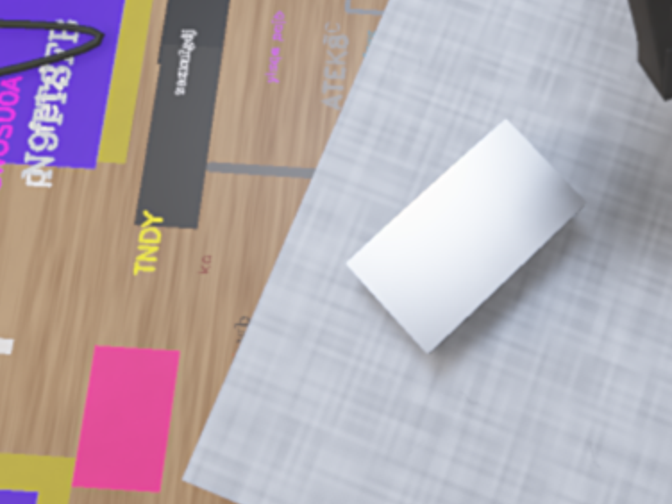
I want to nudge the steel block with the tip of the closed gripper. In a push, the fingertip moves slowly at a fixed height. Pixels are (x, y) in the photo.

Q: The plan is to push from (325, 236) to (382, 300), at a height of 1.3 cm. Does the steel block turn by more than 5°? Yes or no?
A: Yes
